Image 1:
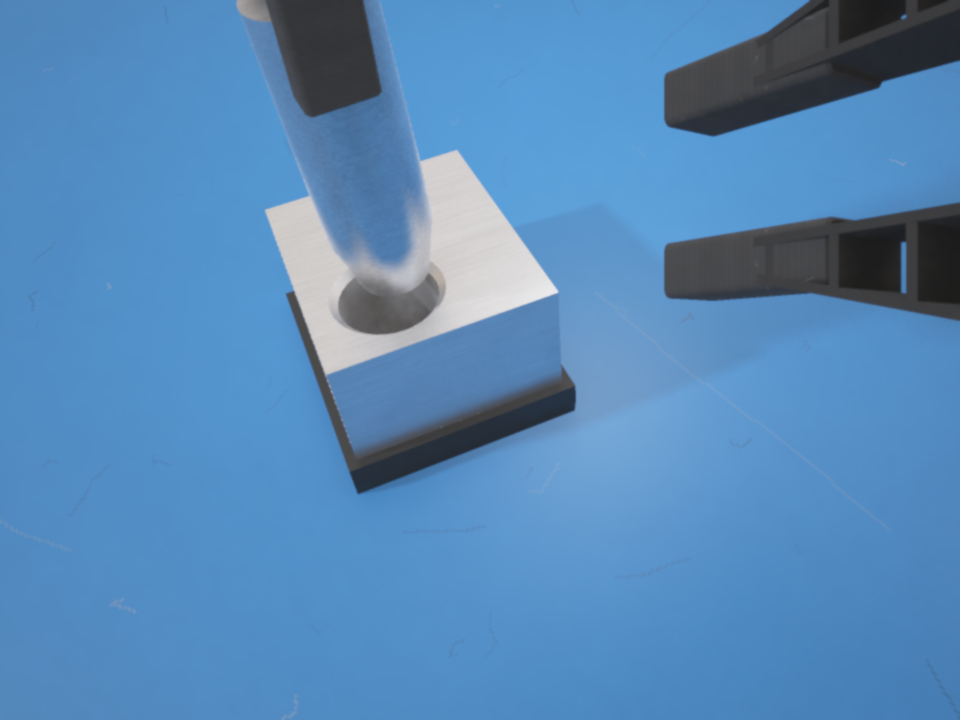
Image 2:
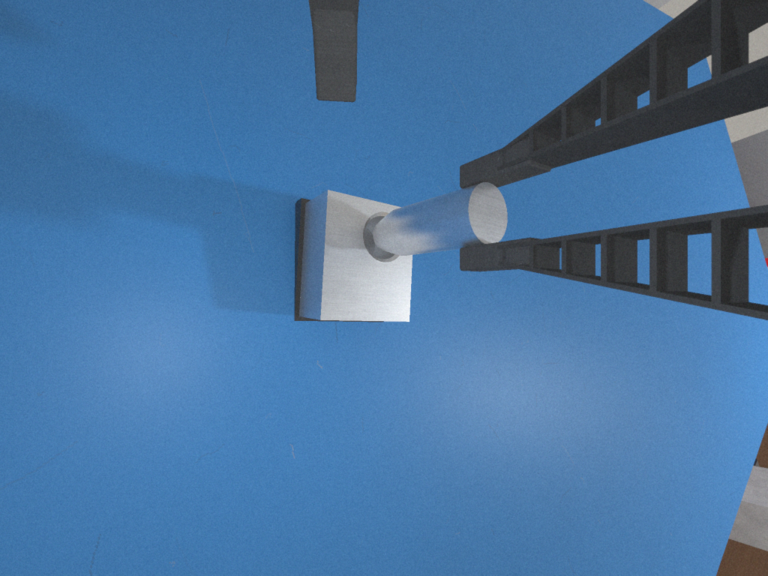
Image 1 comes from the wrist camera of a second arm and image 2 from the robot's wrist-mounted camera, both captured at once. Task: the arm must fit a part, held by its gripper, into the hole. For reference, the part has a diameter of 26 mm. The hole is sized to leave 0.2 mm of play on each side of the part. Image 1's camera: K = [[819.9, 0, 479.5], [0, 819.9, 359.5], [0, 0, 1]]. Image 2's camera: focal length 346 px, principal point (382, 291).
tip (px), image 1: (394, 271)
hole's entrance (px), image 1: (387, 292)
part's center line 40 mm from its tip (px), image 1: (351, 135)
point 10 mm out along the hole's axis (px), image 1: (379, 262)
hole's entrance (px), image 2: (384, 237)
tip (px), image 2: (385, 235)
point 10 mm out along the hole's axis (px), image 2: (394, 234)
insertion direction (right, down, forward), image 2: [-0.54, 0.00, 0.84]
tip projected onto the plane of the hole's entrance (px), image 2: (380, 237)
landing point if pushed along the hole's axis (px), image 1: (398, 287)

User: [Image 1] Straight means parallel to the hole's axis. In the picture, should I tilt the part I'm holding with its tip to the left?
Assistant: Yes

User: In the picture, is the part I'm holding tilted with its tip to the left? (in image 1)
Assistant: No

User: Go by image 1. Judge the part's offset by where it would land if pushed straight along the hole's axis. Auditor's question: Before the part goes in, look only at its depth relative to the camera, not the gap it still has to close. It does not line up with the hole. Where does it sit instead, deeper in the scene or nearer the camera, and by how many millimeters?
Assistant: Deeper in the scene, 0.9 mm

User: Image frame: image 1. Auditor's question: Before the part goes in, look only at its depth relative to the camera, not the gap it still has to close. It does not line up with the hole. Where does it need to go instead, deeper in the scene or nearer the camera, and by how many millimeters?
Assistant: Nearer the camera, 0.9 mm

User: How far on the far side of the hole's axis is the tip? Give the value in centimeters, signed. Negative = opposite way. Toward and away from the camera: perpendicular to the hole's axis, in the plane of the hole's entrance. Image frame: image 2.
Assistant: -0.31

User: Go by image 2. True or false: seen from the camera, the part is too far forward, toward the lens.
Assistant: True

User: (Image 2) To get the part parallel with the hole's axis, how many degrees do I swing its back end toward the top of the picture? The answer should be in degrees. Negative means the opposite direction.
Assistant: +1
